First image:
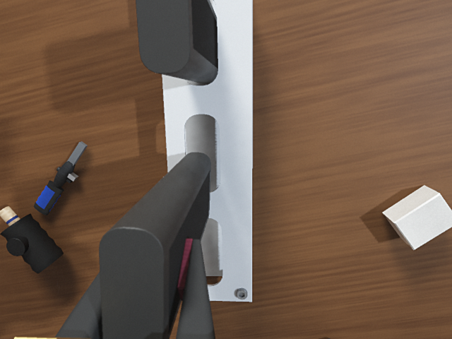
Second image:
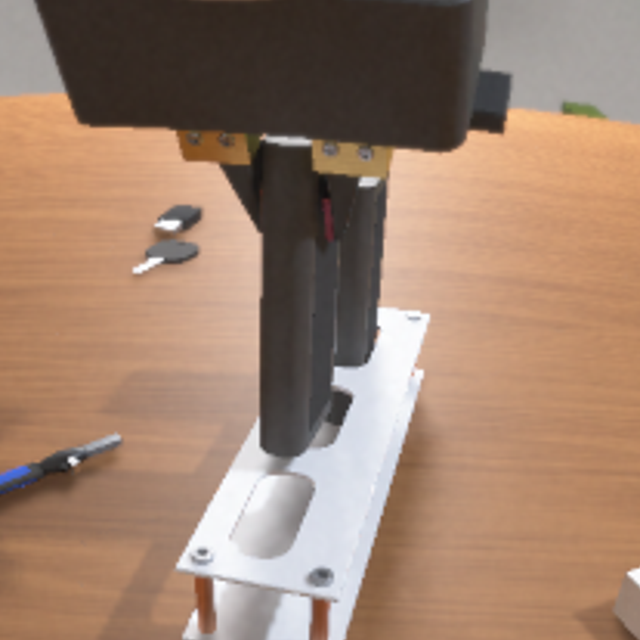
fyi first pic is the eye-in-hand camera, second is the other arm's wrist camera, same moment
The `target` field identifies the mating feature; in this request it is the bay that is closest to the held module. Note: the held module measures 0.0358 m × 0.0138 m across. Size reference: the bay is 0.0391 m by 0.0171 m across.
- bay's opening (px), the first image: [202, 154]
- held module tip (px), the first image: [196, 188]
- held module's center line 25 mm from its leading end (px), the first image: [186, 205]
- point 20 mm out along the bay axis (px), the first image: [196, 163]
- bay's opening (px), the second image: [318, 414]
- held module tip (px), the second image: [297, 425]
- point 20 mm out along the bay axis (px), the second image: [321, 358]
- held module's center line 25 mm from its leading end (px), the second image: [299, 350]
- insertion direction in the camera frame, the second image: [-0.06, 0.79, 0.61]
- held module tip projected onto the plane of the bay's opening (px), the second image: [296, 439]
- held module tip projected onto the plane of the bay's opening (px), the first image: [197, 185]
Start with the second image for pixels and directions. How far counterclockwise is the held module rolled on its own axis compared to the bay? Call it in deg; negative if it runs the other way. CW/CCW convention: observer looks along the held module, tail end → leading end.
-4
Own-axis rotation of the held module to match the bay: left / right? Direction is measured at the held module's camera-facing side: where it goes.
right
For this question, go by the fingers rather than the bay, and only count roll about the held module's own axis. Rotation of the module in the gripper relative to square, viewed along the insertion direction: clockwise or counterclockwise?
Clockwise
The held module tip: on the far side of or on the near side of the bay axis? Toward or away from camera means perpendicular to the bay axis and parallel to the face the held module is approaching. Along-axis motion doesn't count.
near side
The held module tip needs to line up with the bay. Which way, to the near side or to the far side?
far side
